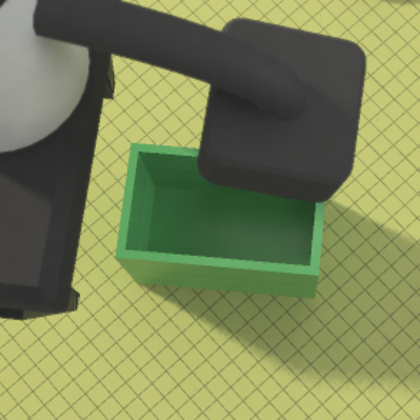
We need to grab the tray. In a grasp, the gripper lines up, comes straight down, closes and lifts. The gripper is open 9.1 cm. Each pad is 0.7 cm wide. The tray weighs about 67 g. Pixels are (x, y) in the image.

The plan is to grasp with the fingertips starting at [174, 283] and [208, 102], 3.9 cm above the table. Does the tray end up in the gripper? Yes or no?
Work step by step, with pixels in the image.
Way in: clear.
The fingers overlap it by 1.8 cm from their tips.
Width at the pads: 5.4 cm
Once gripped, the pads press on it head-on.
Weight: about 67 g
Center of mass: [227, 226], 1.9 cm horizontally from the middle of where it's gripped
The pads can hold that.
Answer: Yes
